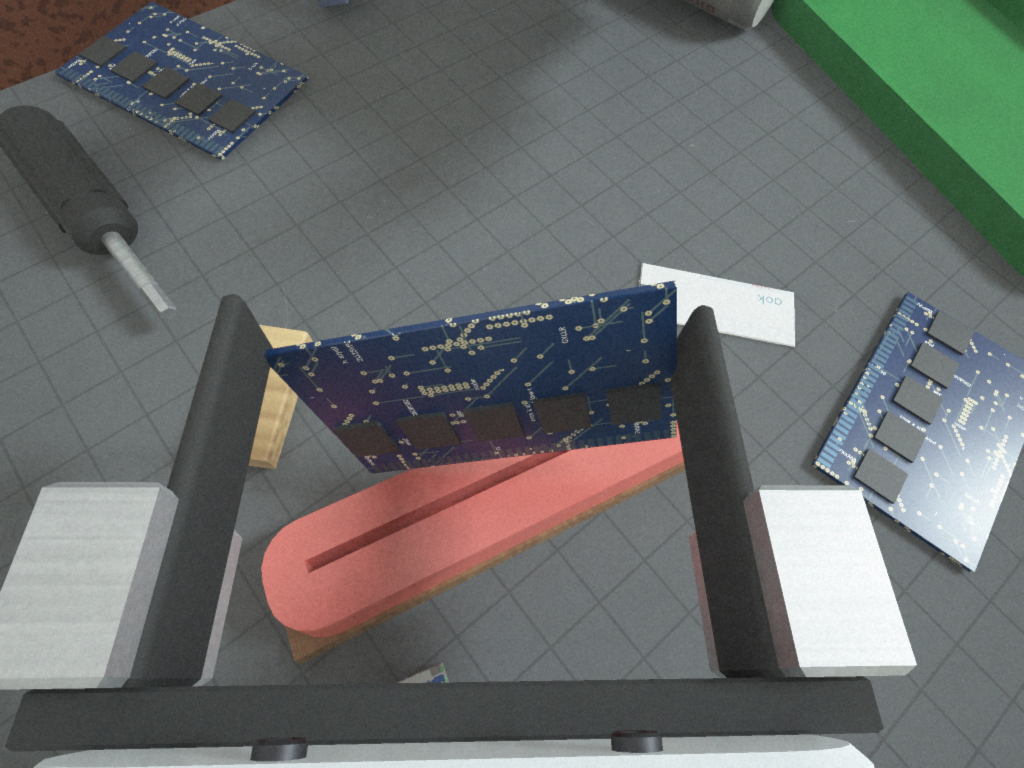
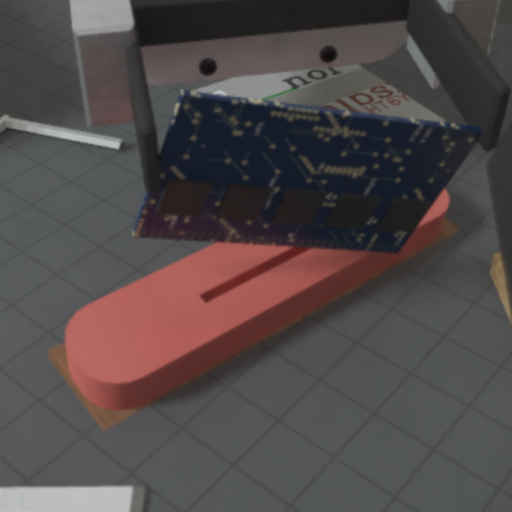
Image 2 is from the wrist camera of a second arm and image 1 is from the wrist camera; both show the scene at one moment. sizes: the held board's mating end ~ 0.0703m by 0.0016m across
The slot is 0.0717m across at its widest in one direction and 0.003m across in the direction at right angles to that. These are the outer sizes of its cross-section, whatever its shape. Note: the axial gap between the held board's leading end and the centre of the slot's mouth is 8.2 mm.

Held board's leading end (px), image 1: (516, 453)
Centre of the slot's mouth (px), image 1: (457, 496)
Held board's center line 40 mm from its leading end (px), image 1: (463, 340)
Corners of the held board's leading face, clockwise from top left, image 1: (378, 467), (668, 432), (669, 438), (377, 473)
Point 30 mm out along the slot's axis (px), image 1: (443, 442)
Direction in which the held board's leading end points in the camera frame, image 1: [0.23, 0.58, 0.78]
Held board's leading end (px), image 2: (272, 243)
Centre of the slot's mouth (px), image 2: (315, 241)
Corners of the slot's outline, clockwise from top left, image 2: (199, 295), (408, 188), (416, 194), (206, 303)
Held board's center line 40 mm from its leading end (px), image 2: (333, 129)
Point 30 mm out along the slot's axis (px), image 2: (330, 154)
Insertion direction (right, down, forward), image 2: [-0.07, 0.72, 0.69]
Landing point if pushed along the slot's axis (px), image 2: (269, 265)
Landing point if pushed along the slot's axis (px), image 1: (516, 467)
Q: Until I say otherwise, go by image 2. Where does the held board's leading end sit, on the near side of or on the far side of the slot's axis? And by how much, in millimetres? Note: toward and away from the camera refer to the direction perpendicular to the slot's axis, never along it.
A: Near side, 11 mm
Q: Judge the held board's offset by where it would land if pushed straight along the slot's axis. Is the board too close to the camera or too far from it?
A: Too close
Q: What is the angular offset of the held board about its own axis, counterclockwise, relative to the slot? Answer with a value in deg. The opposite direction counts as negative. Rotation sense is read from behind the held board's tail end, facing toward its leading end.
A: -25
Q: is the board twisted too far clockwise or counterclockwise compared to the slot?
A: clockwise
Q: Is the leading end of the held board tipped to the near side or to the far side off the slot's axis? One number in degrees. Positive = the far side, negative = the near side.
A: 1
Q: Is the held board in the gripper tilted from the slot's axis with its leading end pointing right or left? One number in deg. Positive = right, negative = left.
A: -14
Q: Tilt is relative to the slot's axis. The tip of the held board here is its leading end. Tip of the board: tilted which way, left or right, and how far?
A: 14° to the left
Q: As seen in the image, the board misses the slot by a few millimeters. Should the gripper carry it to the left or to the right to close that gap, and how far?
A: To the right, 11 mm
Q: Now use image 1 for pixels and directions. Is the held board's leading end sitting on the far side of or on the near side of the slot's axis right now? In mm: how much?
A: Far side, 5 mm
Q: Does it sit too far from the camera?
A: Yes.
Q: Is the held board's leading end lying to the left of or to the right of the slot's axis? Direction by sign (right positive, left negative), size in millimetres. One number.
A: 14
